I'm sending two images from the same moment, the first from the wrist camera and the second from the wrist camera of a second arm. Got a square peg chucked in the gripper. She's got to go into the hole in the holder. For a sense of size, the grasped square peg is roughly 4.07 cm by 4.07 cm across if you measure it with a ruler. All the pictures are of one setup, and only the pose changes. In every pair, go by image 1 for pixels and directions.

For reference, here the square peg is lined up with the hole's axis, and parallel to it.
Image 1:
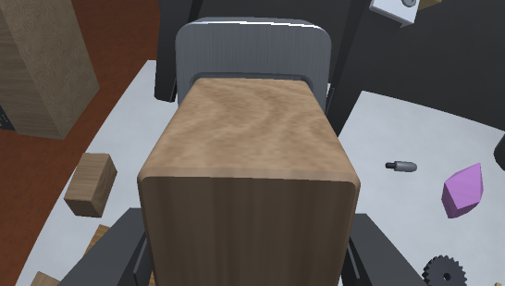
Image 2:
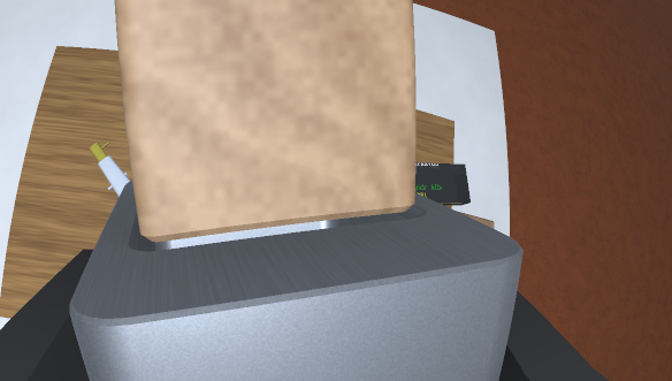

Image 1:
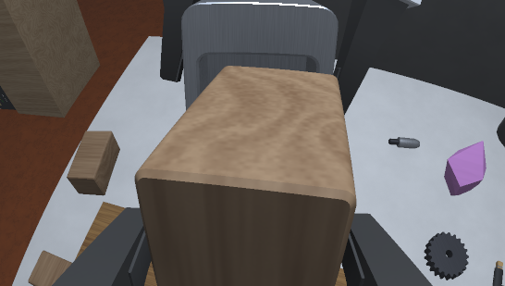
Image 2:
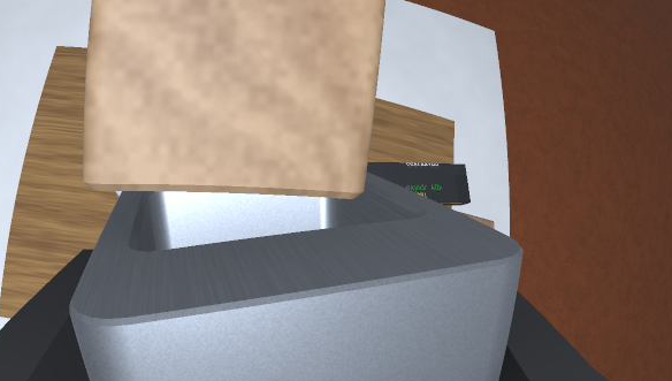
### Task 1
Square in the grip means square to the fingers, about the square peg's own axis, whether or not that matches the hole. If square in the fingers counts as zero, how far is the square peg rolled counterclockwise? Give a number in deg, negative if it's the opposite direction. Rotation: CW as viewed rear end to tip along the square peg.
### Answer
0
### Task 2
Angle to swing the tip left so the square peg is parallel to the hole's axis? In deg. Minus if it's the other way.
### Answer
9
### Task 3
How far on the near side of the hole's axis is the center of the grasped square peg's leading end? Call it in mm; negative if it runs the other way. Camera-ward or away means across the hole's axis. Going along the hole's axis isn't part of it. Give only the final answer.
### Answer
-3.2
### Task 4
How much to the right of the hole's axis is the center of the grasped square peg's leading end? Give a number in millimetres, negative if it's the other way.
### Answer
7.1
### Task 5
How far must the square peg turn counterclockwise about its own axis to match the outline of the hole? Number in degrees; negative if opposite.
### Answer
0
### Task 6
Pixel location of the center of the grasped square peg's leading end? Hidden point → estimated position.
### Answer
(276, 121)

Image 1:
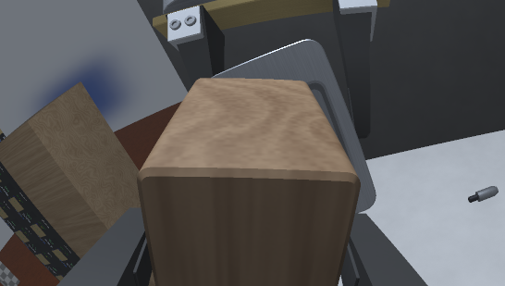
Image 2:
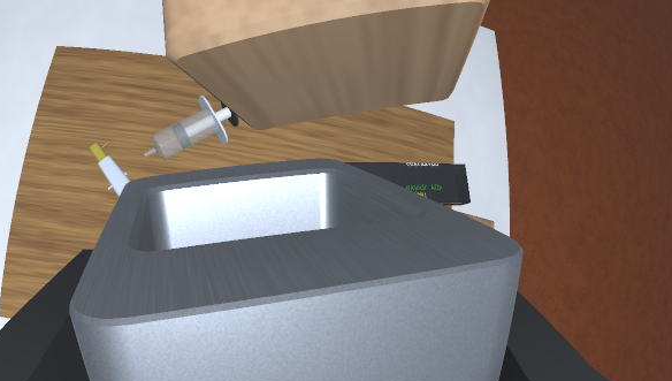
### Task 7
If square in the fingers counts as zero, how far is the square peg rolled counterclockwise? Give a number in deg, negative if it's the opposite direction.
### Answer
0
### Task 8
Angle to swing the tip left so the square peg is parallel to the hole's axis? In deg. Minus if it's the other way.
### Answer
-8
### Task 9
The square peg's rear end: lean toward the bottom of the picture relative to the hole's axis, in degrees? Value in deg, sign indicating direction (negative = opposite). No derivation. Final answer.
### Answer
20
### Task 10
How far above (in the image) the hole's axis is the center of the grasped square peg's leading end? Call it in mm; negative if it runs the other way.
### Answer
5.5
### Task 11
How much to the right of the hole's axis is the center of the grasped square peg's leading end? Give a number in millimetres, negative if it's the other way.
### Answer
-14.8
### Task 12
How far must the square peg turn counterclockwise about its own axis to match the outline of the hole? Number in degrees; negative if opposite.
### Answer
25
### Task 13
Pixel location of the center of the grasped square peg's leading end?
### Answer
(250, 130)

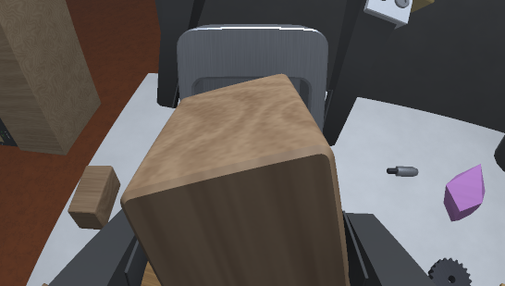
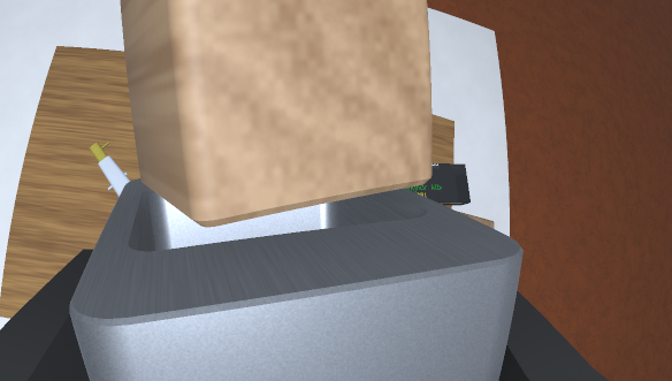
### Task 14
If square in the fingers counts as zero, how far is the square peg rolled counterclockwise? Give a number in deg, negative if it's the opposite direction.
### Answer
16
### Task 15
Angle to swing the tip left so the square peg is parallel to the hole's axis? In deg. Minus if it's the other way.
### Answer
-1
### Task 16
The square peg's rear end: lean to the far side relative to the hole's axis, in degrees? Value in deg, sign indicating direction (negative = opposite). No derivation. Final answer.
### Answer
0
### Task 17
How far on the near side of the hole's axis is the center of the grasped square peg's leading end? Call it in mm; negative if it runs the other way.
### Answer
-0.1
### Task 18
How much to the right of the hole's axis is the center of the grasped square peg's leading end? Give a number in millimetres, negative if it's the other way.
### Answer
-2.3
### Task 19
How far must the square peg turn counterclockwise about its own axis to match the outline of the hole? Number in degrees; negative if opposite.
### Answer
-14
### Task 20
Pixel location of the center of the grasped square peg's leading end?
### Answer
(245, 135)

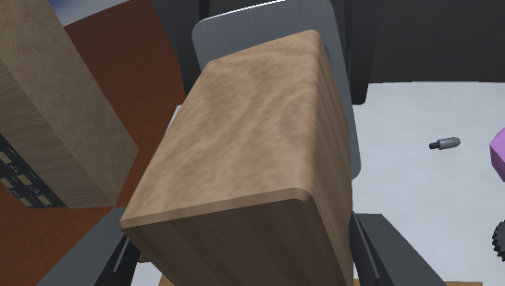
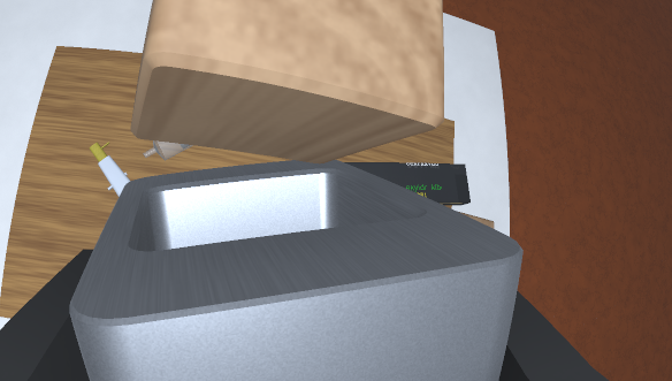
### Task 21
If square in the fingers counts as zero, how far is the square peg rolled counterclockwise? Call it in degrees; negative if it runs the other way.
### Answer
25
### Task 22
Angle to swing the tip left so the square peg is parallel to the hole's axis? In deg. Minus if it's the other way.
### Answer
8
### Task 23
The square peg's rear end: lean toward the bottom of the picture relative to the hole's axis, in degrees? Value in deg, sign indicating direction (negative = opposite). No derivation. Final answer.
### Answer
20
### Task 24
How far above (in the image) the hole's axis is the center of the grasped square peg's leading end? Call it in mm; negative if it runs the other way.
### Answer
6.6
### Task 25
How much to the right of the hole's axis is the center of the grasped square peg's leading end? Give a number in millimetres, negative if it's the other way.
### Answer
-1.5
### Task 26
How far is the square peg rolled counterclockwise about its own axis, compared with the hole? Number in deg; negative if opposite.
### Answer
7
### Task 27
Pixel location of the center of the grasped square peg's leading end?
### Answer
(279, 94)

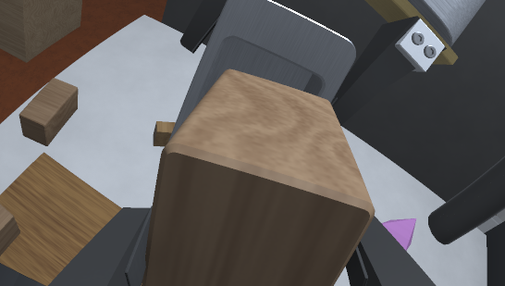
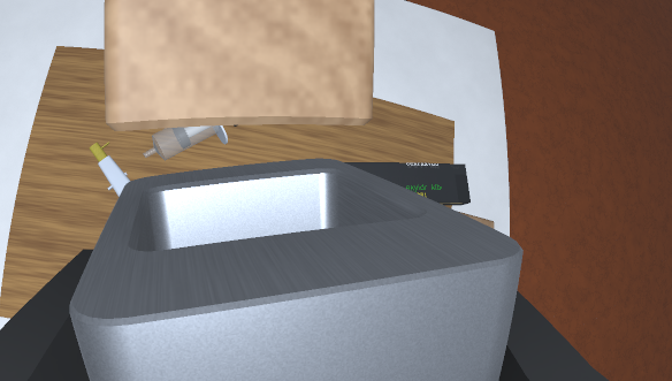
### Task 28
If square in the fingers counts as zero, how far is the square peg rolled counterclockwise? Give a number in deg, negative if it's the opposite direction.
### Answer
-15
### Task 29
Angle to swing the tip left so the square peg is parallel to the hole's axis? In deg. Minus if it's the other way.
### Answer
4
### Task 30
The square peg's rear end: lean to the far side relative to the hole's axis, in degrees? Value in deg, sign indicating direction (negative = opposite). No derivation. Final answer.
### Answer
-1
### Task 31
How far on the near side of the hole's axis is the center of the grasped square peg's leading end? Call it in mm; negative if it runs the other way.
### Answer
-7.5
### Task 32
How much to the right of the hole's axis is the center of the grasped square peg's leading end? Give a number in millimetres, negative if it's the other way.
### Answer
2.6
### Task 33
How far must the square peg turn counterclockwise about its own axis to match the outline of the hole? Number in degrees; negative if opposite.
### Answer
-8
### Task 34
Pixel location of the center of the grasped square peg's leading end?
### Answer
(263, 133)
